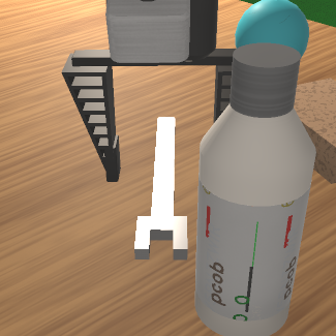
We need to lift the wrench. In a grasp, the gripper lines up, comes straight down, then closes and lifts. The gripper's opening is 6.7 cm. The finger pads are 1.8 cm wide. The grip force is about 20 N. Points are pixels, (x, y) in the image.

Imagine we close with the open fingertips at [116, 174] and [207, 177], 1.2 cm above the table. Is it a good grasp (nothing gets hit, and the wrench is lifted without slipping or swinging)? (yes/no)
no
